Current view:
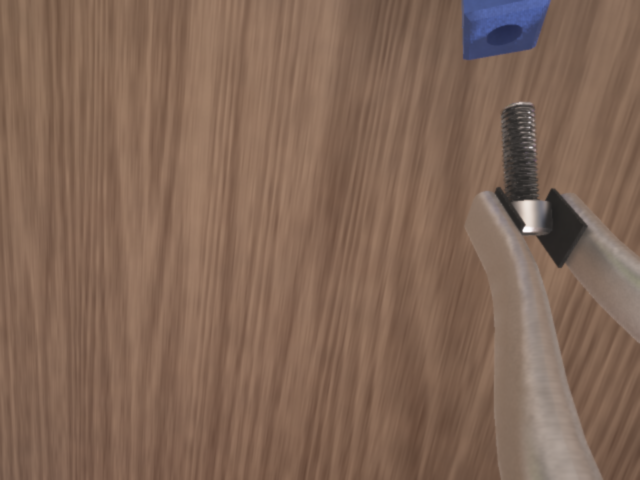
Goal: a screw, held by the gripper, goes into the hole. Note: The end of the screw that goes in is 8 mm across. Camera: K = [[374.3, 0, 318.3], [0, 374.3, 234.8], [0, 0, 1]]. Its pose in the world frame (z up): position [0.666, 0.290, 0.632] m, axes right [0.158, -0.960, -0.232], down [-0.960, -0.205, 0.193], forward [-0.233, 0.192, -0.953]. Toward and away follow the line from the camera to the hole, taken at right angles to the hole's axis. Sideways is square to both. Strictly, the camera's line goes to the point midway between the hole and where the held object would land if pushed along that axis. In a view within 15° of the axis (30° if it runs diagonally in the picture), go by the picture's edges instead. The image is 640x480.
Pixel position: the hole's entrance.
(504, 35)
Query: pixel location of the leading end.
(517, 108)
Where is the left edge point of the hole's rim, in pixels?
(486, 39)
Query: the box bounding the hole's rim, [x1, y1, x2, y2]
[486, 24, 522, 45]
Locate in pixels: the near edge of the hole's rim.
(503, 25)
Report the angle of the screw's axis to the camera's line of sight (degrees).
67.2 degrees
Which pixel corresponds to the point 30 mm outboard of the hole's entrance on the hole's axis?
(508, 143)
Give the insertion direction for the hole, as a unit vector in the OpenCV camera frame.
[0.02, -0.99, 0.11]
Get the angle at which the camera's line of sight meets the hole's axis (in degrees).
58.2 degrees
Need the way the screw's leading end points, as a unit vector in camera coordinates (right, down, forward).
[0.02, -0.99, 0.11]
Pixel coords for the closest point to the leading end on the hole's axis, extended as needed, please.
(507, 113)
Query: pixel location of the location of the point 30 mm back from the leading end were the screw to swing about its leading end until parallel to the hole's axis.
(522, 225)
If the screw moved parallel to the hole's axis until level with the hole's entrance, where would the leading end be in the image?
(513, 28)
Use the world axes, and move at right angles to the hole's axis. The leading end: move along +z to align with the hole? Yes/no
no
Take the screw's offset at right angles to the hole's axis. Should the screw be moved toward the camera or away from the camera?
away from the camera
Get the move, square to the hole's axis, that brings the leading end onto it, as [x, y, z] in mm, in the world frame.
[-1.1, 1.6, -2.4]
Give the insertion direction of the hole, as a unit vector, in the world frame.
[0.93, 0.21, -0.30]
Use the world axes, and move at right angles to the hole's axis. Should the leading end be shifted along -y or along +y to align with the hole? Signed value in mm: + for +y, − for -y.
2
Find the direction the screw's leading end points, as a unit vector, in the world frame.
[0.93, 0.21, -0.30]
